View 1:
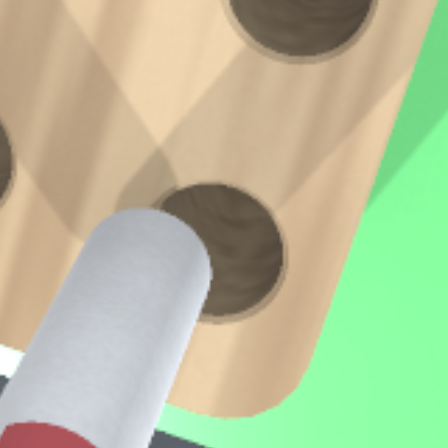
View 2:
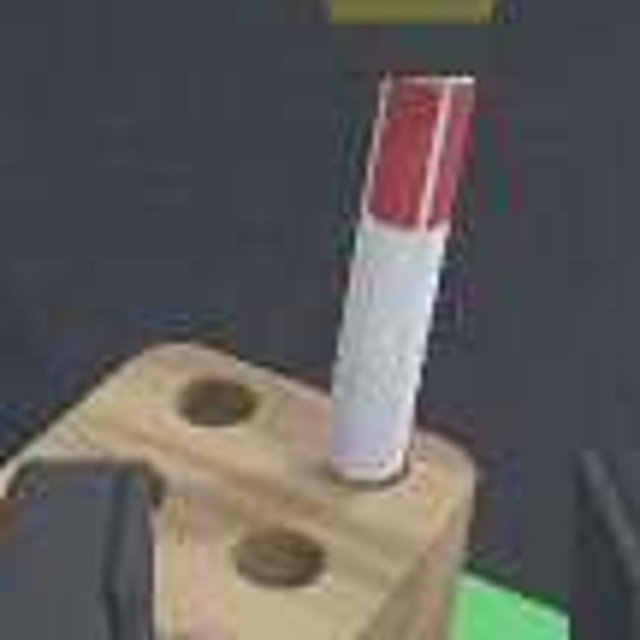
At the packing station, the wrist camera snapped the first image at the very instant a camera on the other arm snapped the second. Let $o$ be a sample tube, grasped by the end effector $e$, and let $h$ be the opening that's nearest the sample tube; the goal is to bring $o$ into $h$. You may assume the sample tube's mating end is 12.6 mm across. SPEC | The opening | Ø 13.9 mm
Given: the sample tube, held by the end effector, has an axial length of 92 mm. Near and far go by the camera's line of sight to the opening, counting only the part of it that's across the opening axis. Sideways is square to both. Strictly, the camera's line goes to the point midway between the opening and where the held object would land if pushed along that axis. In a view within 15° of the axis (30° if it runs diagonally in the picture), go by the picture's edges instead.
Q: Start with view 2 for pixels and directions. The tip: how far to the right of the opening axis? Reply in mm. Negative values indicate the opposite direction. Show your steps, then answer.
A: Tip at (361, 461), opening at (363, 459)
Gap along the axis ≈ 3.8 mm
Pushed straight in, it lands at (359, 480)
Its miss has a component of 2.0 px left
Scale that way ≈ 6.31 px/mm
Offset = 2.0 / 6.31 = 0.3 mm
Answer: -0.3
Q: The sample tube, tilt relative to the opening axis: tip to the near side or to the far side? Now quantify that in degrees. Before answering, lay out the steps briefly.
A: If it were straight, the sample tube would be seen about 53° from end-on
It's seen about 54° from end-on
Its back end leans 54 - 53 = 1° to the far side, so its tip points to the near side
Answer: near side, 1 degree
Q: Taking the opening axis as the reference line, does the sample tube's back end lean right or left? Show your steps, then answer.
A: Tip at (361, 461)
50 mm back along its center line: (411, 181)
If it were straight, that would be at (393, 182)
The difference has a component of 17.9 px right
At about 7.03 px/mm, that's 17.9 / 7.03 = 2.5 mm
Its back end leans asin(2.5 / 50) = 3° that way, so its tip points left
Answer: right
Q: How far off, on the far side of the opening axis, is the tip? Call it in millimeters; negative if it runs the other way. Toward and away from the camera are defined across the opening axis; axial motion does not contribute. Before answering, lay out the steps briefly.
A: View 2: tip at (361, 461), opening at (363, 459)
View 1: tip at (147, 265), opening at (212, 252)
Let g be the gap along the axis, d the offset away from view 2's camera, and s the offset to the right in view 2
s ≈ -0.3 mm
In view 2 it looks -0.4 mm out along the axis: 0.8 g + 0.61 d = -0.4
In view 1 it looks -4.9 mm across the axis (right is positive): 0.84 d + 0.54 s = -4.9
Solving: g = 3.8 mm, d = -5.6 mm
Answer: -5.6
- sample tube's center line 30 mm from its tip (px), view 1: (82, 405)
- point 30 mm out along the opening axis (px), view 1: (148, 372)
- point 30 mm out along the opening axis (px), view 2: (381, 302)
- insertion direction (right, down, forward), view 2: [-0.06, 0.87, 0.50]
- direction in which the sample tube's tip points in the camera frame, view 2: [-0.11, 0.87, 0.48]
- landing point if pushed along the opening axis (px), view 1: (156, 251)
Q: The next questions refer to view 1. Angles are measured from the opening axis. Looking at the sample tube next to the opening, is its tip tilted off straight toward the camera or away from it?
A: Its tip is tilted off toward the camera.
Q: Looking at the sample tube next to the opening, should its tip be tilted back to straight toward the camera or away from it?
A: Its tip should be tilted back away from the camera.
